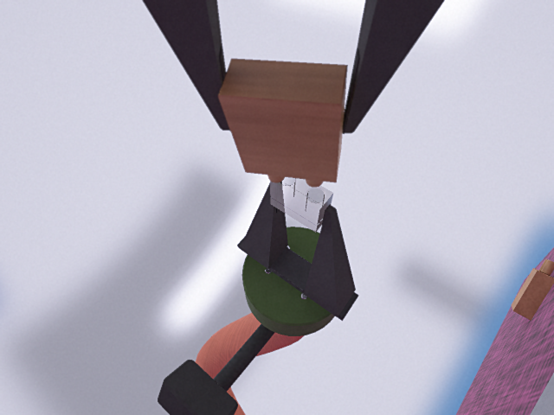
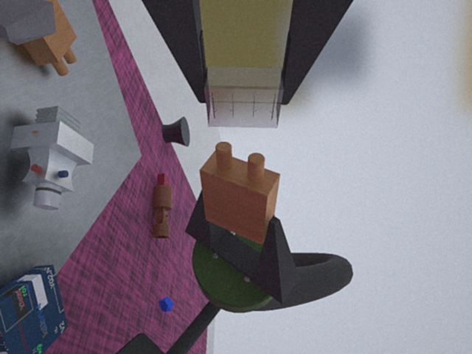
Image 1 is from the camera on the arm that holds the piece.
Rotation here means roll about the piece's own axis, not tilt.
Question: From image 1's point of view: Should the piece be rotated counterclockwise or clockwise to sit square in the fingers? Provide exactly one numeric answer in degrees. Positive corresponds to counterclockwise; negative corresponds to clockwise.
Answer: 9

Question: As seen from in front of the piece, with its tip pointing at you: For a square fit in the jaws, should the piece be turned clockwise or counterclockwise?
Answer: Clockwise

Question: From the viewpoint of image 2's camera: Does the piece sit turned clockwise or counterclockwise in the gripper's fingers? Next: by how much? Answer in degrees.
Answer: 9 deg counterclockwise
